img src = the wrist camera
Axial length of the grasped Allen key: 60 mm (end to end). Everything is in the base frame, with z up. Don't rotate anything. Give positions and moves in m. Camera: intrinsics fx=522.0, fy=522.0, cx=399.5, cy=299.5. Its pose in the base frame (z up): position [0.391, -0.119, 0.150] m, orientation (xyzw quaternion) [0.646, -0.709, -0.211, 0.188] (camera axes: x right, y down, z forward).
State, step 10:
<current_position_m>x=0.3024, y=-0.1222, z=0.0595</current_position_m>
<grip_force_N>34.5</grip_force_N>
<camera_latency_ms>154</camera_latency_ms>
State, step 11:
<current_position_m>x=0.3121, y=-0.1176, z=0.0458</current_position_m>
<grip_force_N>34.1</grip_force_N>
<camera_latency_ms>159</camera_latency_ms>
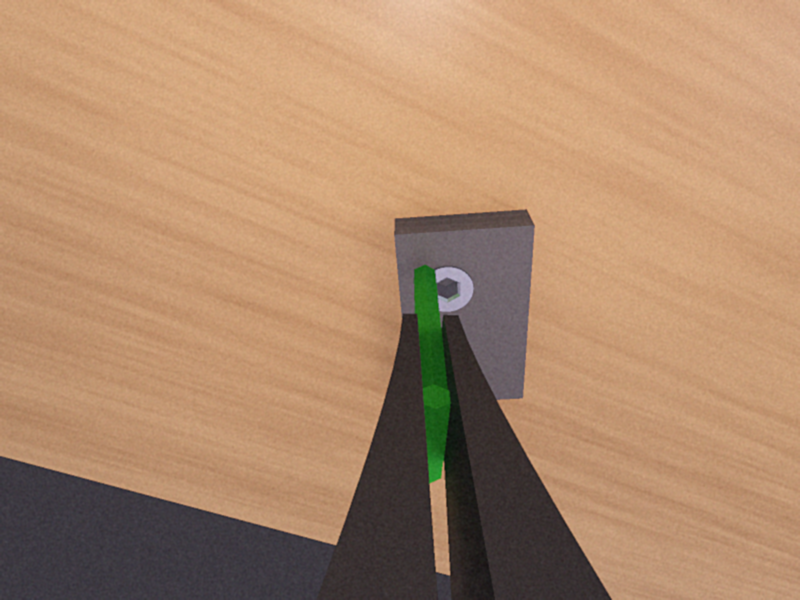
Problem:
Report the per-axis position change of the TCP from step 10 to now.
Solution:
x=0.0097, y=0.0046, z=-0.0137

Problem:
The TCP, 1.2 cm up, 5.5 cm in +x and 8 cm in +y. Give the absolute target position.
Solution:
x=0.3671, y=-0.0376, z=0.0578

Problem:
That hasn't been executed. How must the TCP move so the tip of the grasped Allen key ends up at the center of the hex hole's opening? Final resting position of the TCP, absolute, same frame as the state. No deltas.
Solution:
x=0.3044, y=-0.1242, z=0.0434
